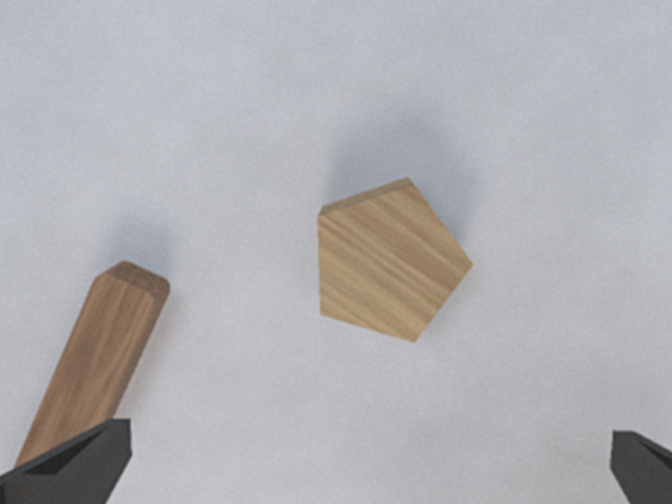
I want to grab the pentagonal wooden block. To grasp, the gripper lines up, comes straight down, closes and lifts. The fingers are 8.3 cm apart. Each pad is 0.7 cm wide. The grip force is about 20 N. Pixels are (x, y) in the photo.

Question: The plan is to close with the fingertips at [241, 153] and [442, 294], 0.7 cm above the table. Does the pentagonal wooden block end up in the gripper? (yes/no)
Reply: yes
